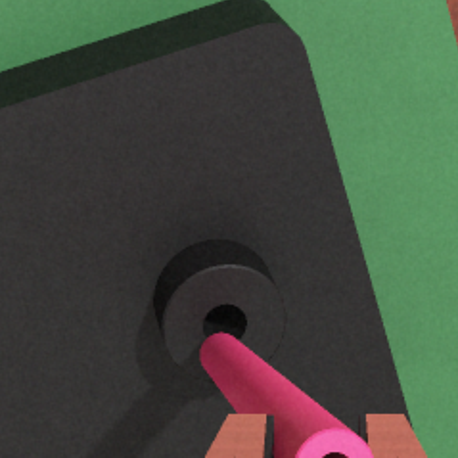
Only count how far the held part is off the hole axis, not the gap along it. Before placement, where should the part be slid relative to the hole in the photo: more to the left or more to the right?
It should be slid more to the right.
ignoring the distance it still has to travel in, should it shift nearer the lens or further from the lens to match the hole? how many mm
nearer the lens, 2.8 mm
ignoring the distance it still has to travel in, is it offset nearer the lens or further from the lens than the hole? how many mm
further from the lens, 2.8 mm
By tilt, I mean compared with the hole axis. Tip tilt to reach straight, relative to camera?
21° toward the camera.
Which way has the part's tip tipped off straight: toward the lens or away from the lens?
Away from the lens, by 21°.
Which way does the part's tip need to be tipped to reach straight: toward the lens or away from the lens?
Toward the lens, by 21°.
